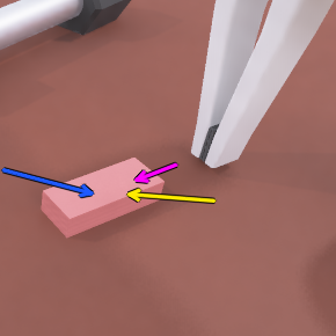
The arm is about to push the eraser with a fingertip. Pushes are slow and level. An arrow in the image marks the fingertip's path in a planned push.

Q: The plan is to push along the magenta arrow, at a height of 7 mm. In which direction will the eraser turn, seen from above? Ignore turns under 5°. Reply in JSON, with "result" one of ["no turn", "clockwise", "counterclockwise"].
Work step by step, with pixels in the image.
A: The push goes from (175, 164) to (136, 179).
In the image, it goes mostly left.
The center of mass is at (102, 195).
The push's line passes through the center of mass.
Pushing left, through the center of mass, slides it with almost no turn.
Answer: {"result": "no turn"}
